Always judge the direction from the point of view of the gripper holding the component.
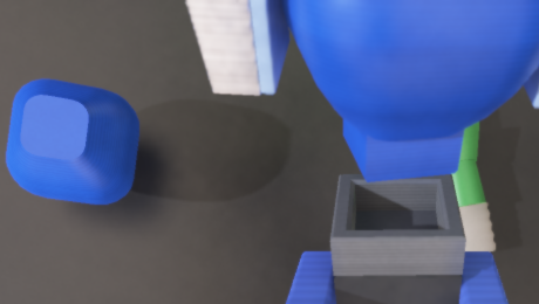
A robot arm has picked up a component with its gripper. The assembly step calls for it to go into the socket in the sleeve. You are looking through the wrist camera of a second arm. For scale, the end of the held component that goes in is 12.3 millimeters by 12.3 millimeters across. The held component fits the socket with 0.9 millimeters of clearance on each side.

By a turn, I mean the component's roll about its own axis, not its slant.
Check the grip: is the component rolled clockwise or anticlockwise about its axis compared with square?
anticlockwise

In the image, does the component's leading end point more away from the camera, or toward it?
away
